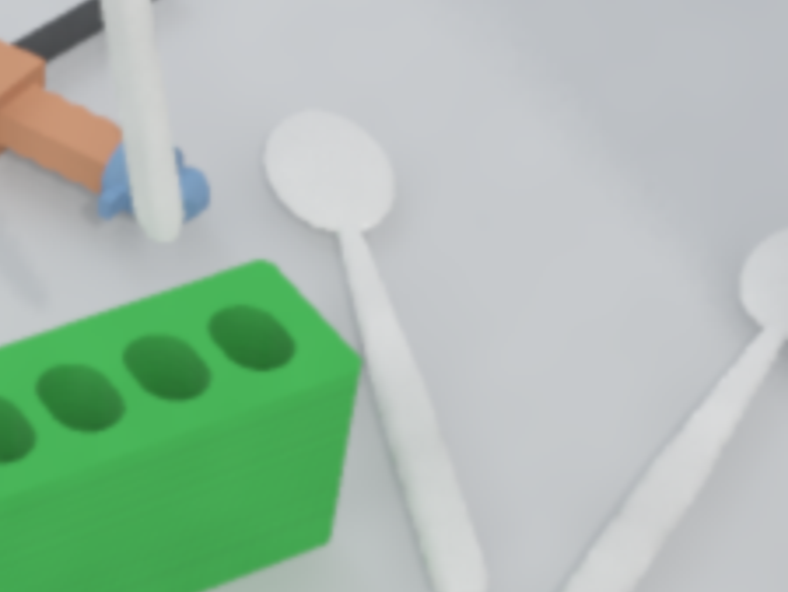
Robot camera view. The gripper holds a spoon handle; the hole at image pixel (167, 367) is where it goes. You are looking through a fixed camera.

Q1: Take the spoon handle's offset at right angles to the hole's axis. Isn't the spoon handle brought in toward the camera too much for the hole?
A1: No
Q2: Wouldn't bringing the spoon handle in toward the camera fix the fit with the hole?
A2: Yes
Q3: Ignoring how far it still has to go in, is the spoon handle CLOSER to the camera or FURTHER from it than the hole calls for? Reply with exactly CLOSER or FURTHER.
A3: FURTHER
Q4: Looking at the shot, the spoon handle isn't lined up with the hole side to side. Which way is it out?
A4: Left
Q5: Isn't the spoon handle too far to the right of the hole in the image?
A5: No
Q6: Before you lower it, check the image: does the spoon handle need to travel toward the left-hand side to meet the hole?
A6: No
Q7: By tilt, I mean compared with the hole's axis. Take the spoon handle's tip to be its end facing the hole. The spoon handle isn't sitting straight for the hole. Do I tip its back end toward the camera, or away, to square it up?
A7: Toward
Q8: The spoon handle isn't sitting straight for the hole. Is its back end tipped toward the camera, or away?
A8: Away
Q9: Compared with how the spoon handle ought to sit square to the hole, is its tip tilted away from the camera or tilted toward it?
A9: Toward it
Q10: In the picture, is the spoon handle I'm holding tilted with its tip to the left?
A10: No
